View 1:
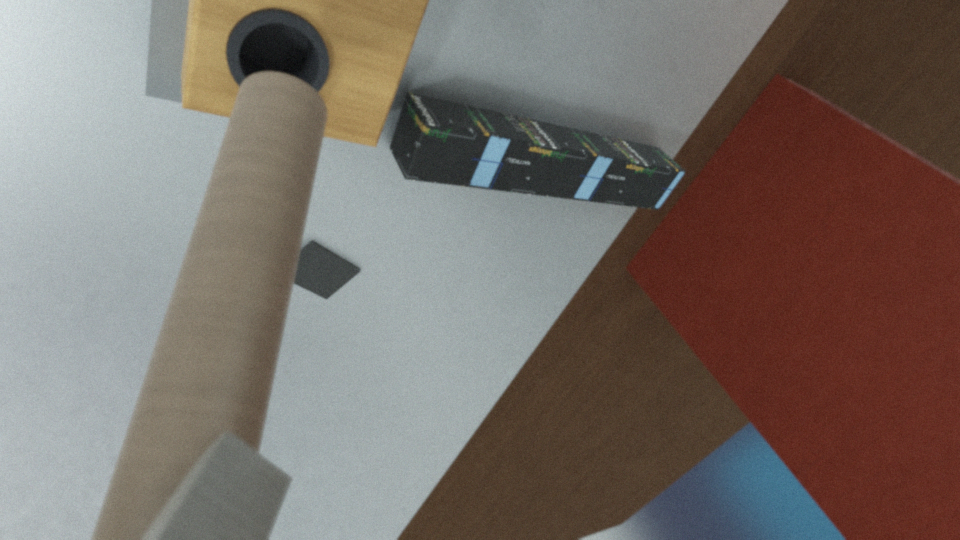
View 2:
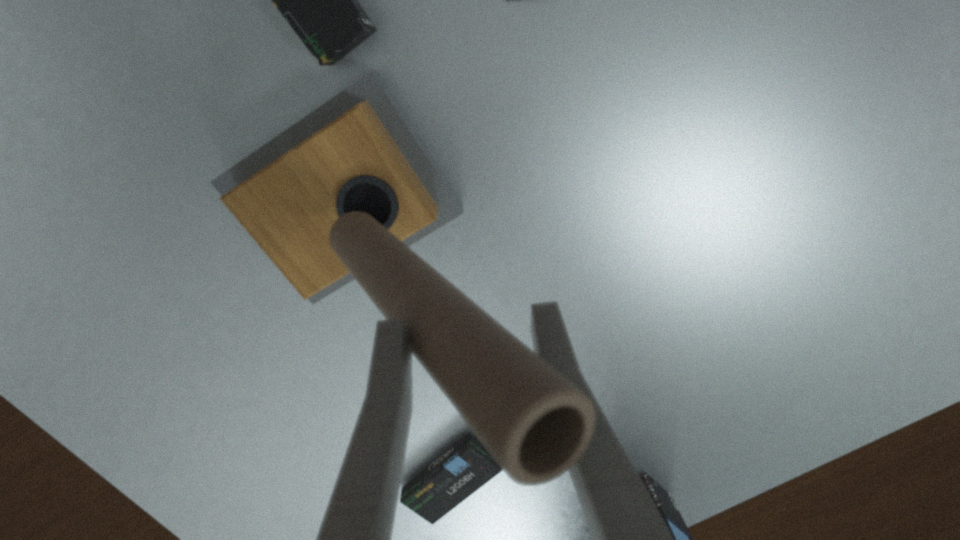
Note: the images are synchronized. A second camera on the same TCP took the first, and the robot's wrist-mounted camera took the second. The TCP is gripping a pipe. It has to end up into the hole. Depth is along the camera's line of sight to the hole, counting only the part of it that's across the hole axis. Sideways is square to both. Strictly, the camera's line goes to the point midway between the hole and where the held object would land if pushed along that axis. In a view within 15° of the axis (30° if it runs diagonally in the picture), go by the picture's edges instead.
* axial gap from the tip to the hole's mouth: 28.2 mm
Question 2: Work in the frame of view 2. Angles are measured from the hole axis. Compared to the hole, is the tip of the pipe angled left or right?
Left.
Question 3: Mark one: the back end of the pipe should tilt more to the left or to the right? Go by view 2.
left
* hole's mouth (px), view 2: (367, 206)
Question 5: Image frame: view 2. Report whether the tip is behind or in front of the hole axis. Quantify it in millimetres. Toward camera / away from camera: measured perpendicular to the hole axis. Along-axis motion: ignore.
2.8 mm behind
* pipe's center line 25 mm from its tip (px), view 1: (260, 196)
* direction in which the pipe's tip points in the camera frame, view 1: [0.00, -0.88, 0.48]
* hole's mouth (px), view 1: (280, 62)
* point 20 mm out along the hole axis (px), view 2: (358, 220)
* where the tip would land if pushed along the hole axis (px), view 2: (368, 215)
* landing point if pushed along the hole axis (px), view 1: (268, 52)
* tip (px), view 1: (284, 106)
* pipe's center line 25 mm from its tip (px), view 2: (376, 258)
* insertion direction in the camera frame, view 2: [-0.04, -0.38, 0.93]
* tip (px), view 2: (355, 236)
